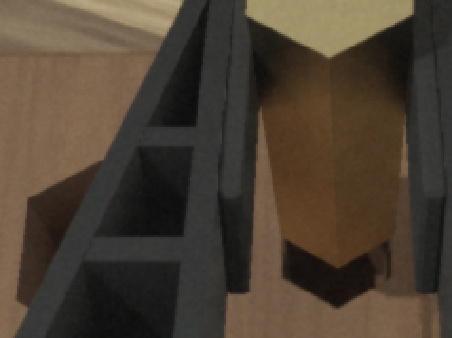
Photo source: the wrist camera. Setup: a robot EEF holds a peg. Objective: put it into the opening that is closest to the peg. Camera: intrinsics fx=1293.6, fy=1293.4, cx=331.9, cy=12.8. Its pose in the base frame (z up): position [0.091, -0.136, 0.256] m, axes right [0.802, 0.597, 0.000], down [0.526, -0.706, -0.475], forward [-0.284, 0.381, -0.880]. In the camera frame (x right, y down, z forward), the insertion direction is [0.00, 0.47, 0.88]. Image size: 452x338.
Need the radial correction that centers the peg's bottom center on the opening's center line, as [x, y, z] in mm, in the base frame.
[0.8, -1.2, 0.0]
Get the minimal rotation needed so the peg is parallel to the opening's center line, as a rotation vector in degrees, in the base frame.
[-1, 1, 0]
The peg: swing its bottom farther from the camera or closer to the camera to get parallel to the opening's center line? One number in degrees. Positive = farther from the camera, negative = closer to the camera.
0
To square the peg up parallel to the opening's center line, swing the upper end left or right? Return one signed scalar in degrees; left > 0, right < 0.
-1
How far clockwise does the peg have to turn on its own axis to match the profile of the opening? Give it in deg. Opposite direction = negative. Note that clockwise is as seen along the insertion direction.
0
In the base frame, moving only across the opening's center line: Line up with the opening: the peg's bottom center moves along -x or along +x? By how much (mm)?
+x, 0.8 mm
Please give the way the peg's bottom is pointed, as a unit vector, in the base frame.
[0.01, 0.01, -1.00]
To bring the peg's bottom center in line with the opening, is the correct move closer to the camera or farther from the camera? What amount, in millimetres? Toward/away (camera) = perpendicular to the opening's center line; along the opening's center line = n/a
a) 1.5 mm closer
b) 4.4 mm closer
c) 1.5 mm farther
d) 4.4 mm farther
a
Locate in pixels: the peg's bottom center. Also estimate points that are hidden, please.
(337, 204)
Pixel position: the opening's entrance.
(337, 246)
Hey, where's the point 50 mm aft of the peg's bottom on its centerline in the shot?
(332, 39)
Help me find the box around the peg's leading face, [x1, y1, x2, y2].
[281, 148, 394, 264]
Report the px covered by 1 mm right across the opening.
6.8
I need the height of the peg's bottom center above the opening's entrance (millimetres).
13.8 mm
